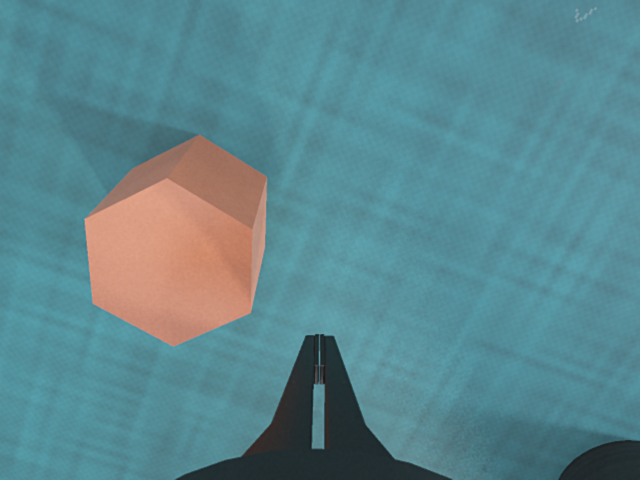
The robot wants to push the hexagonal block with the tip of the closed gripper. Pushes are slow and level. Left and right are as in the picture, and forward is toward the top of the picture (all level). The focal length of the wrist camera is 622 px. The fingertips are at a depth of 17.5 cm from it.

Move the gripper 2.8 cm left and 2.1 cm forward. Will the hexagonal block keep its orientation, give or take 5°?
Yes.

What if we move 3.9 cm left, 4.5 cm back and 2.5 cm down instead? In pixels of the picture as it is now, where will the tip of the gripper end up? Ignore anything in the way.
(209, 410)
